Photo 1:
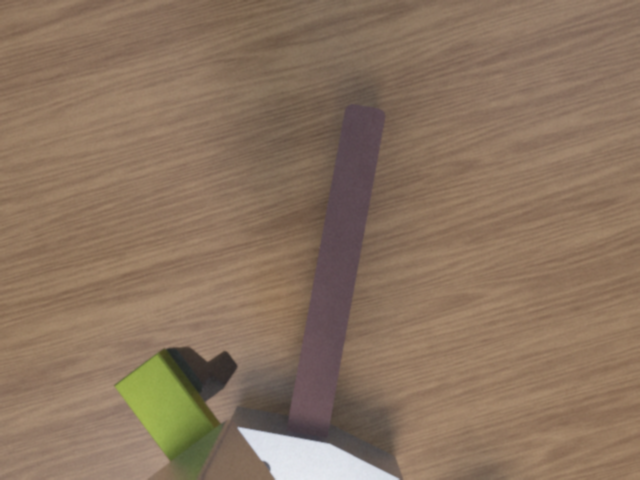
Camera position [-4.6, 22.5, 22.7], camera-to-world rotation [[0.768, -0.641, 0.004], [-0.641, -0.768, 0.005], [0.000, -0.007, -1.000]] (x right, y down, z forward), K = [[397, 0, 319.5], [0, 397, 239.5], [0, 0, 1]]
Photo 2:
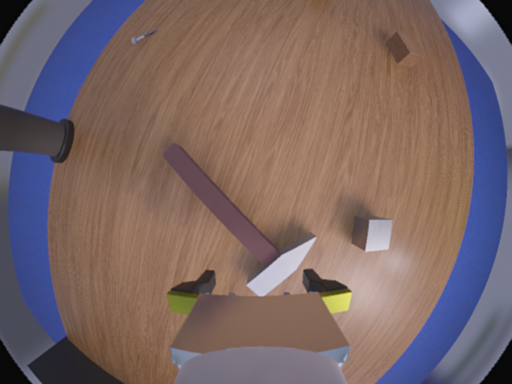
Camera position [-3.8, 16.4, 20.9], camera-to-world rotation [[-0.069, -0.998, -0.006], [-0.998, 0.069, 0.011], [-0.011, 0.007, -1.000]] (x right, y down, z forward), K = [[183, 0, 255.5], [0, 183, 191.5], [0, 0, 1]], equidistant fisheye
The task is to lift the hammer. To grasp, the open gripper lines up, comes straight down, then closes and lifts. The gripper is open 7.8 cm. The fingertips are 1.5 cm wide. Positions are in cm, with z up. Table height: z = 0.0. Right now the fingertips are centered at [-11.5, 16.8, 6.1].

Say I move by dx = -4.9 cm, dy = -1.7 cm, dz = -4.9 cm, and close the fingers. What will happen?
A finger catches its edge, and pushes it aside.

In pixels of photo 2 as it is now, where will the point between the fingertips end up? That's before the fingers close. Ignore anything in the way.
[275, 293]
